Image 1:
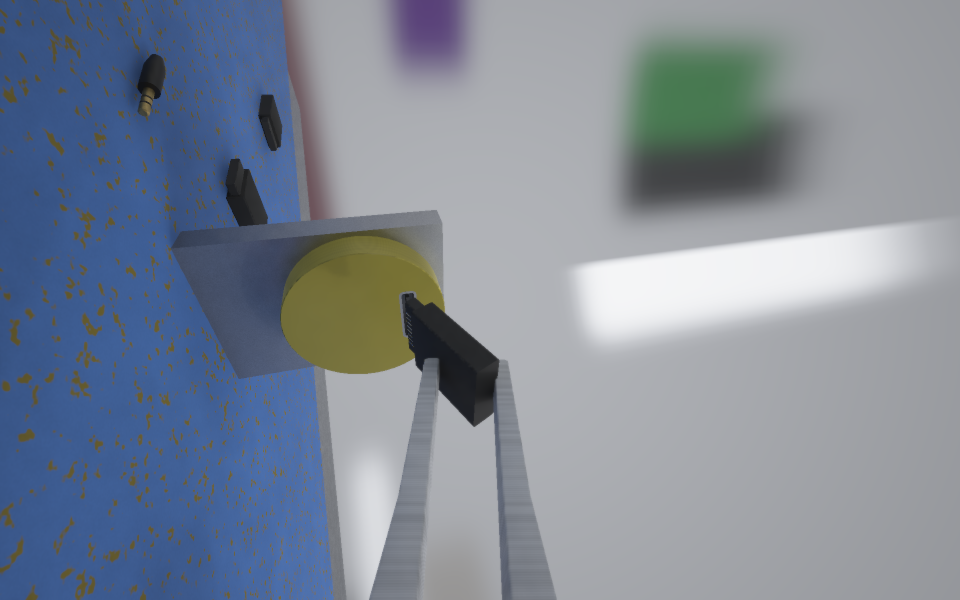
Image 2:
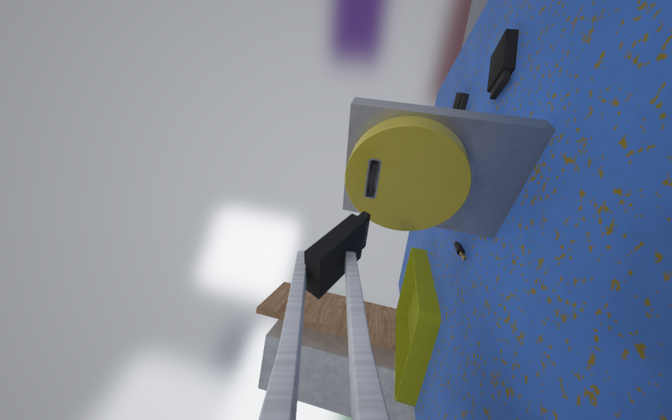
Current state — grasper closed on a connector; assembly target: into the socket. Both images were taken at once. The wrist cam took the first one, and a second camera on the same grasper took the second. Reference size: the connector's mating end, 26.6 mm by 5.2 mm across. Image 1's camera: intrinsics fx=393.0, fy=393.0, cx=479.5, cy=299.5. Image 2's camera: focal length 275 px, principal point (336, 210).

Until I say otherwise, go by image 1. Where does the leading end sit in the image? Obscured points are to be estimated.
(412, 324)
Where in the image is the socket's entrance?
(409, 315)
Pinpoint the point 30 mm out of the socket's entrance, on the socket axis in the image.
(419, 359)
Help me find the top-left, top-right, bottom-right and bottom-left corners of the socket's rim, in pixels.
(401, 294), (413, 292), (416, 334), (405, 335)
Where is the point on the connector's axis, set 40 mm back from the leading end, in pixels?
(474, 384)
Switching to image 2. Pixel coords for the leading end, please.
(364, 229)
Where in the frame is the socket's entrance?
(372, 179)
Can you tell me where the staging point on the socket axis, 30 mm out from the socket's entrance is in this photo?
(364, 207)
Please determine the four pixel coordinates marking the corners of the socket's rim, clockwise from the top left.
(370, 159), (380, 161), (374, 197), (365, 196)
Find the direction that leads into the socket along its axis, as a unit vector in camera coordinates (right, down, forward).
[0.24, -0.60, 0.76]
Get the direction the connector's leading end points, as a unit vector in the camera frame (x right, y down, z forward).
[0.63, -0.46, 0.63]
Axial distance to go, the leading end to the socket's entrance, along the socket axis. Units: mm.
27.0 mm
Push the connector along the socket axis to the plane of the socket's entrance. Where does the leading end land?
(371, 203)
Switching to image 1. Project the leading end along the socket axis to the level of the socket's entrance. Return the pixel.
(403, 285)
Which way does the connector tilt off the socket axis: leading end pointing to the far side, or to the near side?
Near side
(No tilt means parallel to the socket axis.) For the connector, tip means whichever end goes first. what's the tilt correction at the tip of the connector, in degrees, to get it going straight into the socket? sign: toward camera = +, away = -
-2.7°
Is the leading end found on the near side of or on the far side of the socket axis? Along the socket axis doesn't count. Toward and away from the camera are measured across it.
Near side
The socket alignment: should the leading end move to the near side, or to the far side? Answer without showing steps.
Far side
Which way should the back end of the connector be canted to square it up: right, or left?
It should be canted left.
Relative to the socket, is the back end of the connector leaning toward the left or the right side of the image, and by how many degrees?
Toward the right side, 24.8 degrees
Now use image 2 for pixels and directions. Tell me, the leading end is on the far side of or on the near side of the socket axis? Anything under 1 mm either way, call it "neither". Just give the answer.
Far side
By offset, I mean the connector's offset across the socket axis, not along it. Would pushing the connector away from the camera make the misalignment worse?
Yes
